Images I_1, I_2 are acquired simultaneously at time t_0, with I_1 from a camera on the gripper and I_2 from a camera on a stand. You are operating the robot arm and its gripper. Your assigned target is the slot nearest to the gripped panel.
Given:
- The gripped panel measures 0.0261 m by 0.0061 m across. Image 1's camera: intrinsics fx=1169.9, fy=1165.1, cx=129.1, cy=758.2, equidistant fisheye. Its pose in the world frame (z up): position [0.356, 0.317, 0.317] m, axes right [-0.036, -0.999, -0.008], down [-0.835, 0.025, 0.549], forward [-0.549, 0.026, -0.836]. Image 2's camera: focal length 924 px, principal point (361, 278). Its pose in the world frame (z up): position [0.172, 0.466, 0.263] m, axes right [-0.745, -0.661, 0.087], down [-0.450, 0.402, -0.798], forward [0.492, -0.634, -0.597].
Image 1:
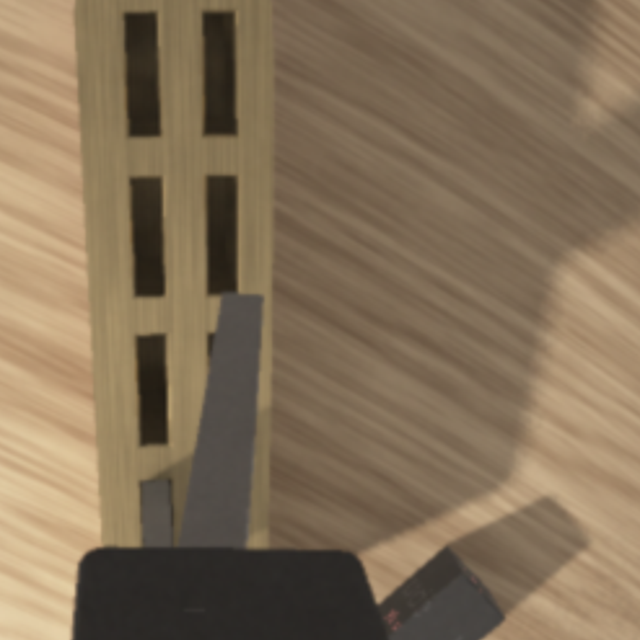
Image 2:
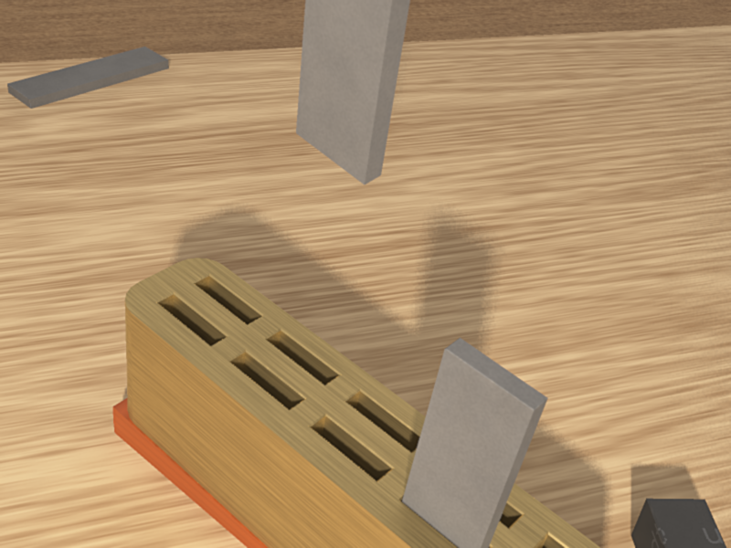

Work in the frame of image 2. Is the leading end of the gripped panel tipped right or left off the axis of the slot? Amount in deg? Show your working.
Leading end at (337, 154)
30 mm back along its center line: (349, 57)
If it were straight, that would be at (353, 49)
The difference has a component of 3.1 px left
At about 4.16 px/mm, that's 3.1 / 4.16 = 0.7 mm
Its rear end leans asin(0.7 / 30) = 1° that way, so its leading end points right
Final answer: 1° right

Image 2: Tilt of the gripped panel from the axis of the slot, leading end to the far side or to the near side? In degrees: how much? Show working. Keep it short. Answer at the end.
Leading end at (337, 154)
30 mm back along its center line: (349, 57)
If it were straight, that would be at (353, 49)
The difference has a component of 7.5 px to the near side
At about 1.86 px/mm, that's 7.5 / 1.86 = 4.0 mm
Its rear end leans asin(4.0 / 30) = 8° that way, so its leading end points to the far side
Final answer: 8° to the far side

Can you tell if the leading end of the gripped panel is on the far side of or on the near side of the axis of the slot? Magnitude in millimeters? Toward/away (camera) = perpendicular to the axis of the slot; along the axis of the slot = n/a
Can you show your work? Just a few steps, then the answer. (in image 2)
Image 2: leading end at (337, 154), slot at (302, 356)
Image 1: leading end at (239, 373), slot at (222, 236)
Let g be the gap along the axis, d the offset away from image 2's camera, and s the offset to the right in image 2
s ≈ 1.7 mm
In image 2 it looks 53.5 mm out along the axis: 0.71 g + 0.7 d = 53.5
In image 1 it looks -4.1 mm across the axis (right is positive): 0.93 d + 0.37 s = -4.1
Solving: g = 80.4 mm, d = -5.1 mm
Final answer: 5.1 mm to the near side

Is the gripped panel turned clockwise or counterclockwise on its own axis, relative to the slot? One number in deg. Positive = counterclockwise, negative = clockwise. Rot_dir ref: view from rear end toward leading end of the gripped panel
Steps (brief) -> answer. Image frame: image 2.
Across its leading end, its midline runs from (304, 129) to (372, 180)
Matched to the slot, that would run from (302, 130) to (374, 179)
So it's rolled about 2° clockwise
Final answer: -2
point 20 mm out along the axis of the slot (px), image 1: (229, 257)
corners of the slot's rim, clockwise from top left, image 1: (205, 176), (238, 175), (238, 295), (207, 295)
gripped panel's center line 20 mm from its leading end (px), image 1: (233, 428)
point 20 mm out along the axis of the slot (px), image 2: (308, 310)
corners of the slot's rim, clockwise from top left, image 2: (265, 338), (280, 329), (339, 374), (324, 384)
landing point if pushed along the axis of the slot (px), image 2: (305, 367)
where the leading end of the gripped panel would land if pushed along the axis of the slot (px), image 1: (209, 256)
